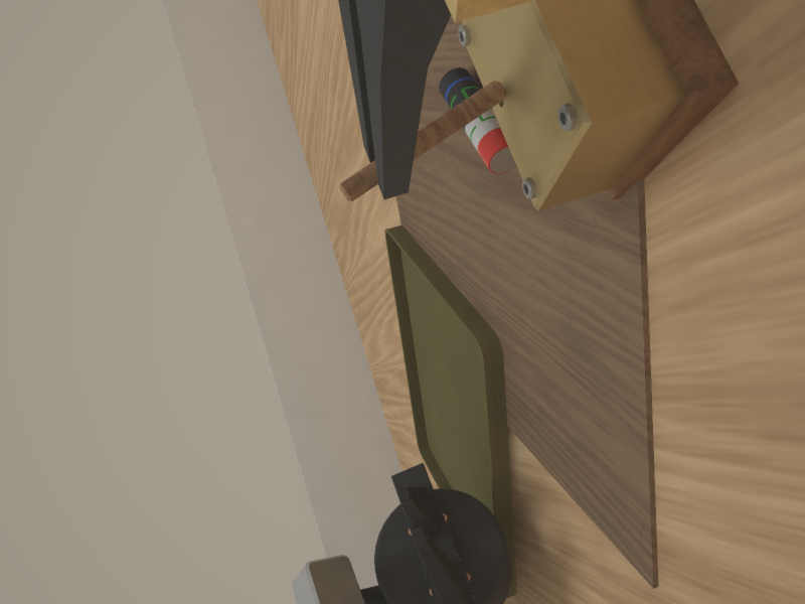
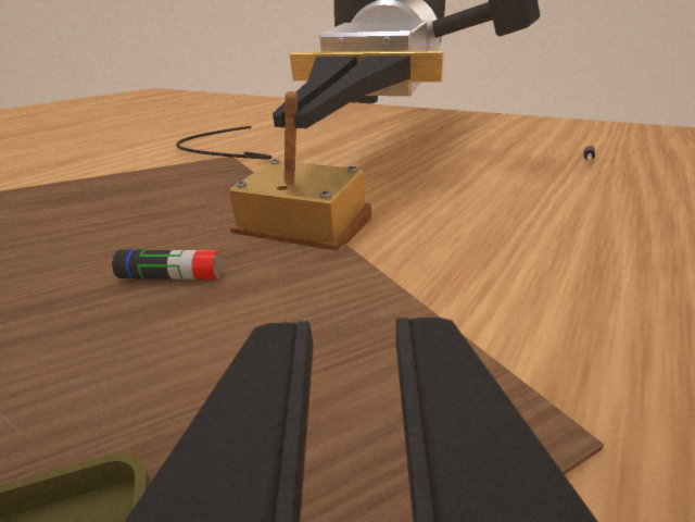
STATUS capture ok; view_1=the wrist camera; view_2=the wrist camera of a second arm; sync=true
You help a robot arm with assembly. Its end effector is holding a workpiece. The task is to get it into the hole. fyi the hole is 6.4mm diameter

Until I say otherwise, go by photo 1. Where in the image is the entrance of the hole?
(498, 96)
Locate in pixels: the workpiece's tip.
(501, 88)
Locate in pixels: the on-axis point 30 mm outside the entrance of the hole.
(401, 123)
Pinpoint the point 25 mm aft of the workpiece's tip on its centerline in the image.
(428, 137)
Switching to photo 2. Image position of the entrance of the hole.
(282, 187)
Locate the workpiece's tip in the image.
(289, 182)
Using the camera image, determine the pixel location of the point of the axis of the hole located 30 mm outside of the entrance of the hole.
(274, 135)
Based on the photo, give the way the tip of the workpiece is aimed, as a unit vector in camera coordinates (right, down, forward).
[-0.12, 0.68, 0.72]
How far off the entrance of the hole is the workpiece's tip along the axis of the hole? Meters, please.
0.0008 m
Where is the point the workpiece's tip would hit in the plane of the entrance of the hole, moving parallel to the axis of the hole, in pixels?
(289, 183)
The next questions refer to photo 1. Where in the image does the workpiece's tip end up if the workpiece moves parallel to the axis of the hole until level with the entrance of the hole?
(504, 87)
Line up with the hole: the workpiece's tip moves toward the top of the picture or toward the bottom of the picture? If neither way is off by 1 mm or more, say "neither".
down
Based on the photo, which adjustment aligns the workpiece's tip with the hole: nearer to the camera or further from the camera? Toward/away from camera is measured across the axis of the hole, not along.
further
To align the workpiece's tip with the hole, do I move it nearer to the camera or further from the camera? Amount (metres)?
0.0058 m further
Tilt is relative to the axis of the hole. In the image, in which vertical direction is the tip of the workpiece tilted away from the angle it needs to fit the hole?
Up
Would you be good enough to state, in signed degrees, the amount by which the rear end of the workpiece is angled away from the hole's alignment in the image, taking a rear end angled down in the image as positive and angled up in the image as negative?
+17.5°
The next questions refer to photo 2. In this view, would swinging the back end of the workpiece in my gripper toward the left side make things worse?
No
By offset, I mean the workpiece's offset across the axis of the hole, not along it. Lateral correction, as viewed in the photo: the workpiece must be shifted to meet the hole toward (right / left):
Left
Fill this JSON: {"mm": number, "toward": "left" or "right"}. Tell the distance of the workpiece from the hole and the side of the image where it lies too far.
{"mm": 4.2, "toward": "right"}
